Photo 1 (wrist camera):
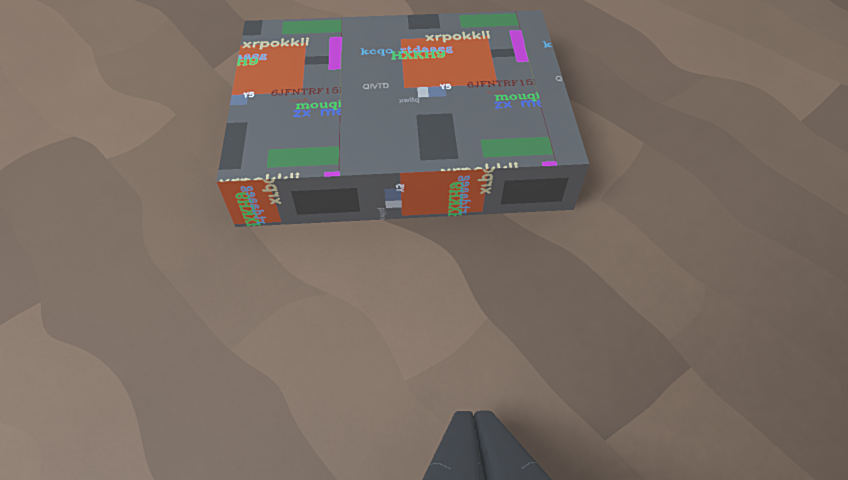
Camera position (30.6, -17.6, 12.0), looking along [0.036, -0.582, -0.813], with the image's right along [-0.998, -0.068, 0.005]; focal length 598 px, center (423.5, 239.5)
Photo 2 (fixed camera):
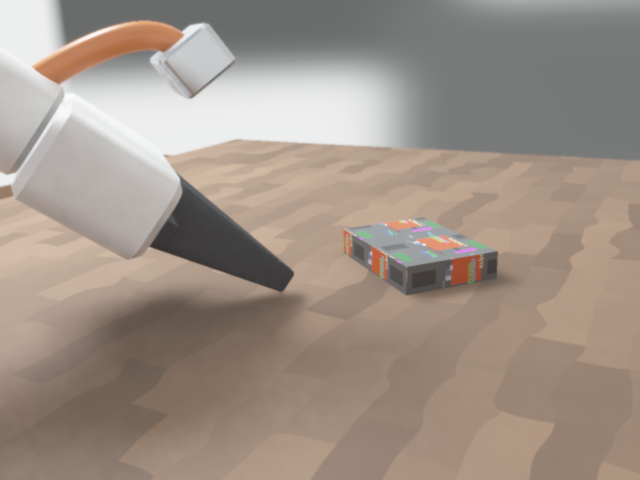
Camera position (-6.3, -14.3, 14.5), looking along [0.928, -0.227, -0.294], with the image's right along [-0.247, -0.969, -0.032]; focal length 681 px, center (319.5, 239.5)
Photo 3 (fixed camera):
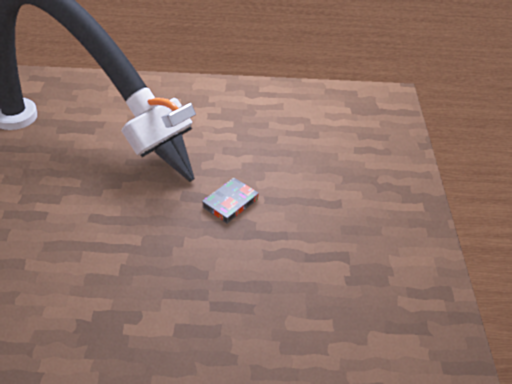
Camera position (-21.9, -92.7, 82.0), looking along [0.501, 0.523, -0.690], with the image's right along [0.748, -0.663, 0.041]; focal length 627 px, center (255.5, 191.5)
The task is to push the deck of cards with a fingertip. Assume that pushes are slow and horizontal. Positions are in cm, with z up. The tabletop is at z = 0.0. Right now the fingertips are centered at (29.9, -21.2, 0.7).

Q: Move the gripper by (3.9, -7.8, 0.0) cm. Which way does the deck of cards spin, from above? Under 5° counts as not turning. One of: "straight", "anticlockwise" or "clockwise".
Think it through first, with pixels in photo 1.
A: The push goes from (472, 439) to (330, 135).
In photo 1, it goes mostly up.
The center of mass is at (400, 110).
The push's line passes left of the center of mass.
Pushing up, left of the center of mass, turns it clockwise.
Answer: clockwise
